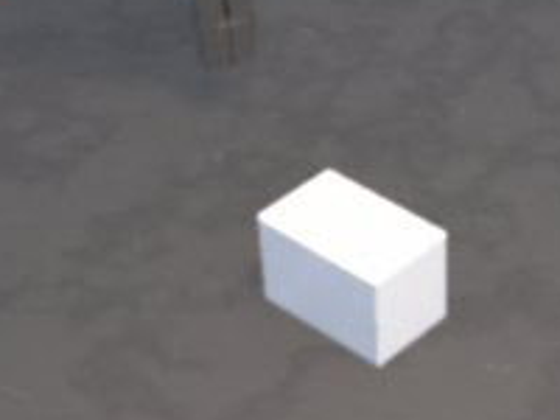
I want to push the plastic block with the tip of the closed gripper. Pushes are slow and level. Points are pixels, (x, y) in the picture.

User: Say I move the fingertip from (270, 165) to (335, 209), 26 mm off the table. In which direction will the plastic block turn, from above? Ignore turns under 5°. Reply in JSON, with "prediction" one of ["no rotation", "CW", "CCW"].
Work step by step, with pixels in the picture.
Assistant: In the picture, it goes mostly right.
The center of mass is at (353, 266). Projected to the push's height, it's at (352, 251).
The push's line passes above the center of mass.
Pushing right, above the center of mass, turns it clockwise.
Answer: {"prediction": "CW"}
